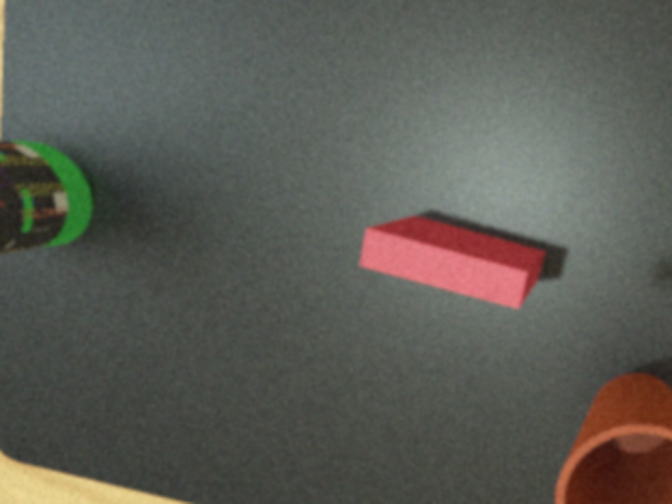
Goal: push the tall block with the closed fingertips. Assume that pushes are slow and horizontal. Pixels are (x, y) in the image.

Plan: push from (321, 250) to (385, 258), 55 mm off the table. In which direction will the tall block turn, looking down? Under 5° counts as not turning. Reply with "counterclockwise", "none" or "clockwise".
none
